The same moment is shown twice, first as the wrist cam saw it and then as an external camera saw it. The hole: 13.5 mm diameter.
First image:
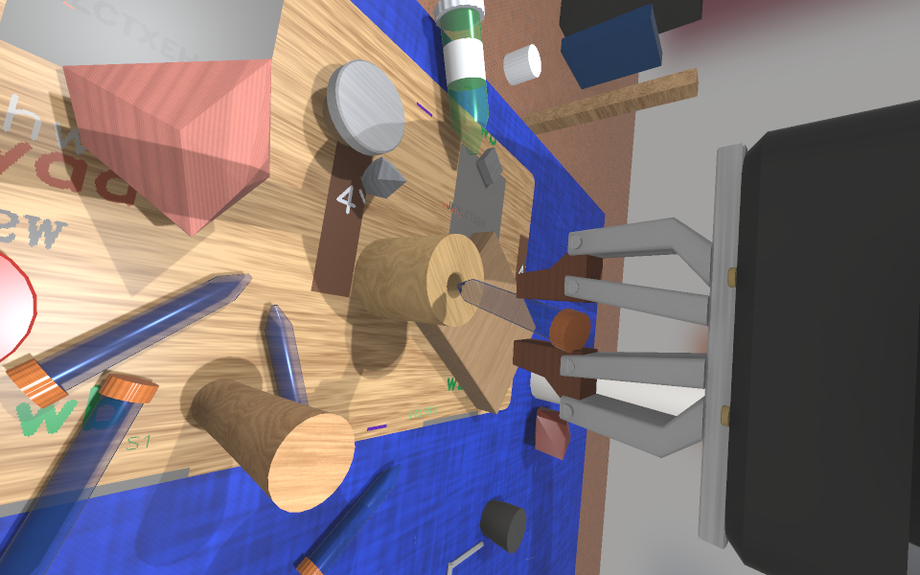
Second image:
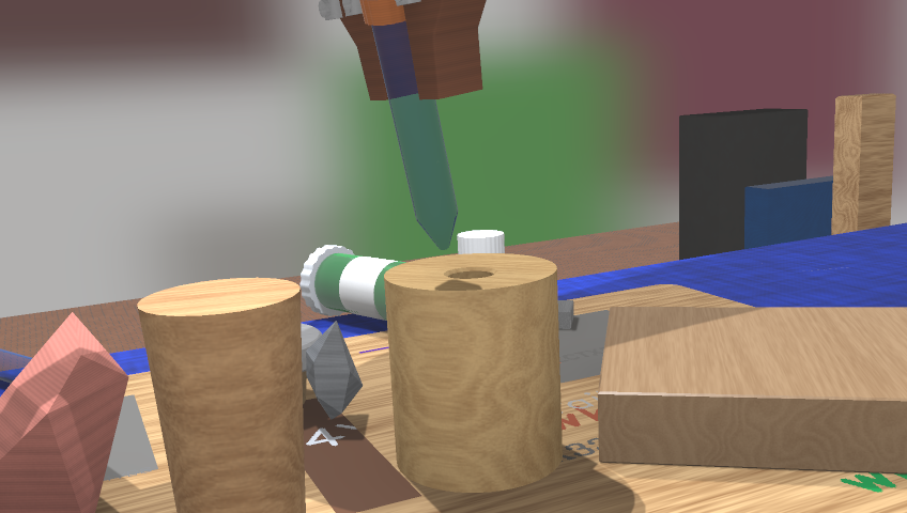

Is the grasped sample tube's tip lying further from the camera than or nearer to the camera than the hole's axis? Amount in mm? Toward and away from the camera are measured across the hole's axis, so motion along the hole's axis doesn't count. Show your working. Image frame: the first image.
The first image: leading end at [459, 285], hole at [455, 285]
The second image: leading end at [444, 247], hole at [470, 272]
Let g be the gap along the axis, d the offset away from the first image's camera, and s the offset downward in the first image
s ≈ -0.1 mm
In the first image it looks 1.6 mm out along the axis: 0.79 g + 0.61 d = 1.6
In the second image it looks -7.0 mm across the axis (right is positive): 0.84 d + 0.55 s = -7.0
Solving: g = 8.4 mm, d = -8.3 mm
So: 8.3 mm nearer

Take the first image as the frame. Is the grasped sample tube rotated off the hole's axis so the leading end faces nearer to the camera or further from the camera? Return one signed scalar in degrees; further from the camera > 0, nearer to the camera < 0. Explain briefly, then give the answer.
If it were straight, the grasped sample tube would be seen about 53° from end-on
It's seen about 37° from end-on
Its tail end leans 53 - 37 = 16° nearer to the camera, so its leading end points further from the camera
So: 16
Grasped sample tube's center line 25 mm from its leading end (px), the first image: [490, 298]
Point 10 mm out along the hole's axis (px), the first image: [471, 286]
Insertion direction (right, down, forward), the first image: [-0.79, -0.04, 0.61]
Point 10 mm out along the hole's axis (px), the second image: [469, 238]
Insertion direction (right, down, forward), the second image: [0.05, 0.98, 0.19]
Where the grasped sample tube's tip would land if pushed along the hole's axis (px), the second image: [445, 277]
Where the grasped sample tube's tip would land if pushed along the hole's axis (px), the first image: [445, 285]
